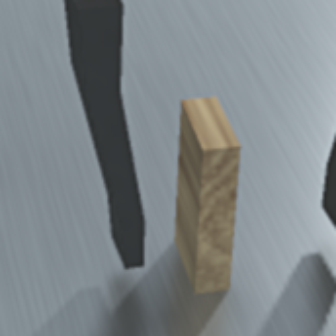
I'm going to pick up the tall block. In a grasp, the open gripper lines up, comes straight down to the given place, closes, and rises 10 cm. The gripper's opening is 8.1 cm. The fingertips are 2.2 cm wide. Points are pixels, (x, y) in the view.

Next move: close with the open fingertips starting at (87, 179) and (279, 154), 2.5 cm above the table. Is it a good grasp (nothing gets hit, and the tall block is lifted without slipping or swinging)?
No
